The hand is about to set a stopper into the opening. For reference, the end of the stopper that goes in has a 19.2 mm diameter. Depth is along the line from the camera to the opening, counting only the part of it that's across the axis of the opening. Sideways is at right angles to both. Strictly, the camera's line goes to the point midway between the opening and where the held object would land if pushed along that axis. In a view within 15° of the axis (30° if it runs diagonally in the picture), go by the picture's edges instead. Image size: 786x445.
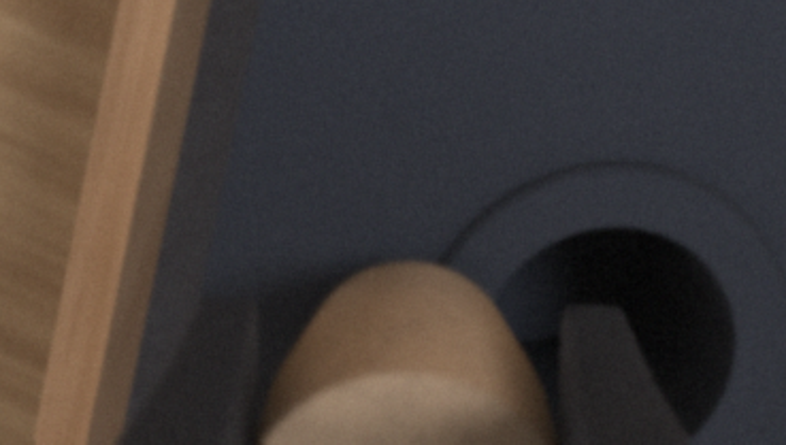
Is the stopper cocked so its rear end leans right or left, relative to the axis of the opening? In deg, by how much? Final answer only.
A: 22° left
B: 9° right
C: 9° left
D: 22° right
C

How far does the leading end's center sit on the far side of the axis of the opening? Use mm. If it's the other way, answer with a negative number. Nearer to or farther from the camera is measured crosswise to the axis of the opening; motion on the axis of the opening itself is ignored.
-8

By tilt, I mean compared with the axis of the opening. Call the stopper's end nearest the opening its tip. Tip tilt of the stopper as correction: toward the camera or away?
As correction, the tip should be tilted 5° toward the camera.

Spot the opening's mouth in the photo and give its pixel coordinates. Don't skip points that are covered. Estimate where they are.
(607, 353)

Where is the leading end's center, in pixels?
(408, 359)

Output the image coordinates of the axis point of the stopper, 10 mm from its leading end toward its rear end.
(407, 417)

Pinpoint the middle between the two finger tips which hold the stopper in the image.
(407, 403)

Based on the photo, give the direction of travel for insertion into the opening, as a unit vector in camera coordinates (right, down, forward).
[-0.16, -0.20, 0.97]

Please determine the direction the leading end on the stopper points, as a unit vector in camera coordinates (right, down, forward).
[0.01, -0.19, 0.98]

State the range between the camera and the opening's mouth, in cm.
15.8 cm

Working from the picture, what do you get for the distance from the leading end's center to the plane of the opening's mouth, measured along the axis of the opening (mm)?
1 mm

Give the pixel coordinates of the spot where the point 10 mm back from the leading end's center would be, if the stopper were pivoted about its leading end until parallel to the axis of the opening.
(433, 418)

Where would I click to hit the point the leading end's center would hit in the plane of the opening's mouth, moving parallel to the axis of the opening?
(405, 351)

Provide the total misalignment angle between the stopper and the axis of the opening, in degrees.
10°

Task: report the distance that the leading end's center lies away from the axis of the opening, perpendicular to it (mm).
15 mm
